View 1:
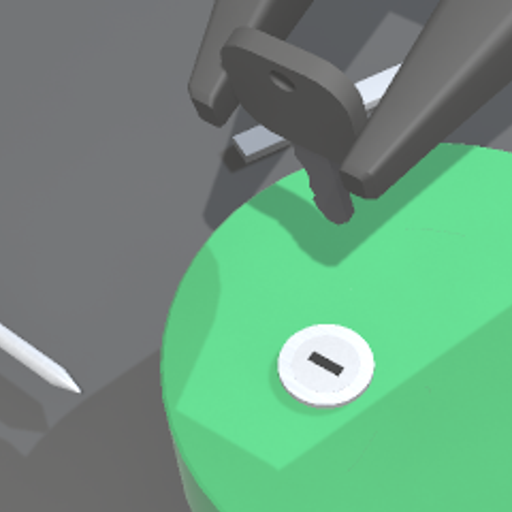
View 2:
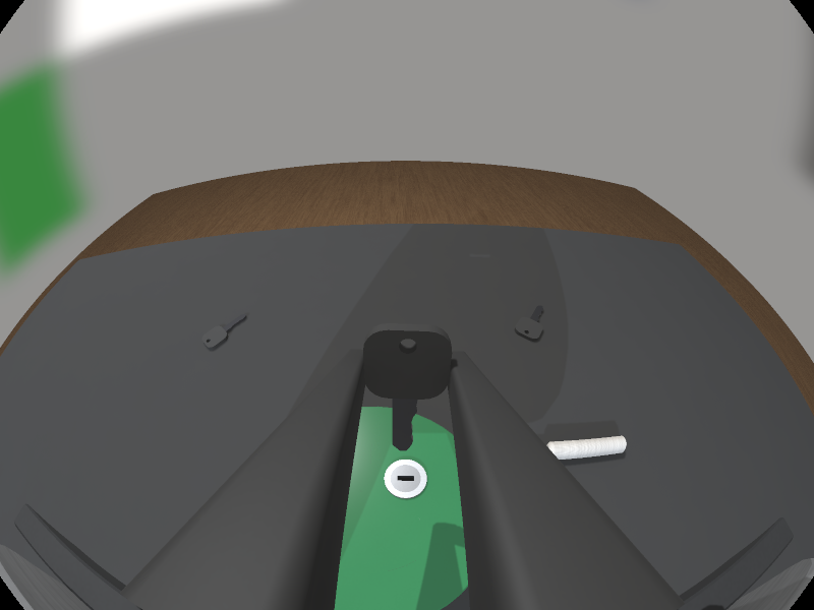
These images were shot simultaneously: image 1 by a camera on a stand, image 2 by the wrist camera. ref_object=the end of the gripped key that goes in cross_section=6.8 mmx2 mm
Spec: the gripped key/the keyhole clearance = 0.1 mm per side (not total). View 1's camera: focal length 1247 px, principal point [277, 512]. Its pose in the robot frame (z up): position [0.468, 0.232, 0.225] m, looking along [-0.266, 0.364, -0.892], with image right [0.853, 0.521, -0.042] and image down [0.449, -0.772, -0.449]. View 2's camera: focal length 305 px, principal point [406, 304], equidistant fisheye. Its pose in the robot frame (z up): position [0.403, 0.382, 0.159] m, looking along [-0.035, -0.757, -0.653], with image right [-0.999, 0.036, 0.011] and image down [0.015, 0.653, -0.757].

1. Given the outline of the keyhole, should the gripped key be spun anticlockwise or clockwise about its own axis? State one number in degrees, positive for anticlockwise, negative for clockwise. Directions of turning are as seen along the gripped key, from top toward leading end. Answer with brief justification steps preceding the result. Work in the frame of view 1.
Across its leading end, its midline runs from [333, 222] to [339, 211]
Matched to the keyhole, that would run from [332, 222] to [339, 212]
So it's rolled about 1° anticlockwise
Answer: -1
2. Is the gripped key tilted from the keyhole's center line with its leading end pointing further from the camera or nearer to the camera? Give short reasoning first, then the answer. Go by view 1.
If it were straight, the gripped key would be seen about 40° from end-on
It's seen about 29° from end-on
Its top leans 40 - 29 = 11° nearer to the camera, so its leading end points further from the camera
Answer: Further
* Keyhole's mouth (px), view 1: [325, 363]
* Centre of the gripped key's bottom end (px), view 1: [336, 217]
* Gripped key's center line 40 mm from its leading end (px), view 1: [287, 67]
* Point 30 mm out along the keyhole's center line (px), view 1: [324, 262]
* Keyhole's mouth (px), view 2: [405, 478]
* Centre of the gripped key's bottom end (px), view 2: [403, 448]
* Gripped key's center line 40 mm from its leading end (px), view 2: [408, 339]
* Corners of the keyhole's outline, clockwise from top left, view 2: [397, 475], [413, 476], [413, 480], [397, 480]
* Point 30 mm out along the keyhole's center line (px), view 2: [406, 453]
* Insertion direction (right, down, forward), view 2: [-0.01, 0.76, 0.65]
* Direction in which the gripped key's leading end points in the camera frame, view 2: [-0.04, 0.90, 0.44]
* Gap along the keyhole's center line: 40.0 mm
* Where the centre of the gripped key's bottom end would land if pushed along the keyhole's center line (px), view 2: [403, 482]
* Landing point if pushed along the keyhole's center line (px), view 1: [336, 358]
